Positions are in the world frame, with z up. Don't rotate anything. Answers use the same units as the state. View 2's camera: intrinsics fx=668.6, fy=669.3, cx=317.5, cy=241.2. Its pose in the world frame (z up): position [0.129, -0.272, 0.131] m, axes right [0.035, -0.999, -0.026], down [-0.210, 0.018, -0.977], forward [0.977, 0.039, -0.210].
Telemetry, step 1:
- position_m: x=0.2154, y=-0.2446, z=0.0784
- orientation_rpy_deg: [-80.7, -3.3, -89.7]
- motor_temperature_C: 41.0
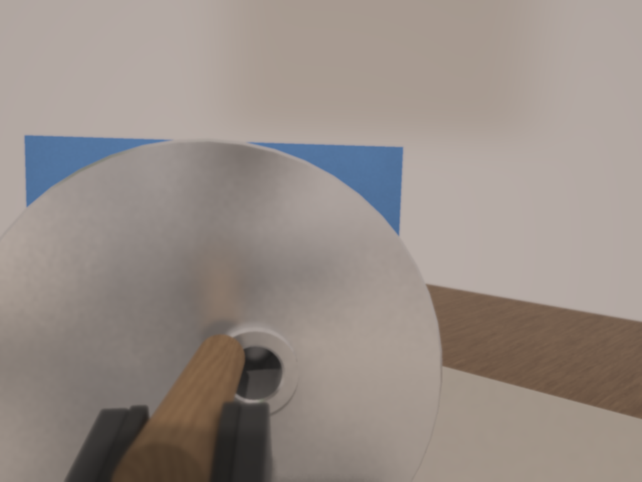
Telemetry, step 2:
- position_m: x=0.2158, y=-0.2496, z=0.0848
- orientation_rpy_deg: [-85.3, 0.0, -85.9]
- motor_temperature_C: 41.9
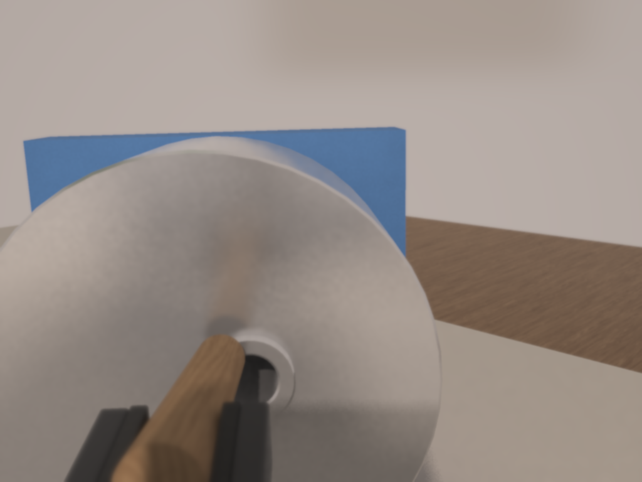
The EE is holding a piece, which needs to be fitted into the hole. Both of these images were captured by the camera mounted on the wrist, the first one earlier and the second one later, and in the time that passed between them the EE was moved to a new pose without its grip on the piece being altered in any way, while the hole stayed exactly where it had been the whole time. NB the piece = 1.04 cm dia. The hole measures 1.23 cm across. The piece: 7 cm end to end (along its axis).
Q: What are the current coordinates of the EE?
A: x=0.2158, y=-0.2496, z=0.0848
